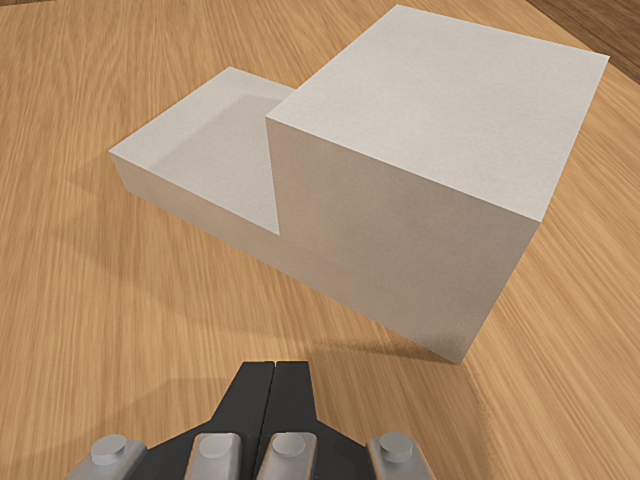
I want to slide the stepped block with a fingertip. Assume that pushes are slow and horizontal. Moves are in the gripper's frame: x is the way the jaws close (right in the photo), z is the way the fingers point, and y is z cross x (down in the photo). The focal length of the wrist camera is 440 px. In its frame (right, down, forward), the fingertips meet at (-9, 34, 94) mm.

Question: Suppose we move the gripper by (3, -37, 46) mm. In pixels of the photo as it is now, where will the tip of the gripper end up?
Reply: (298, 200)

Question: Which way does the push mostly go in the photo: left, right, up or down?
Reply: up

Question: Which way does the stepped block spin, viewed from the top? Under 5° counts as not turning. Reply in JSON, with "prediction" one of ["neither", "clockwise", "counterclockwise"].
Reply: {"prediction": "clockwise"}
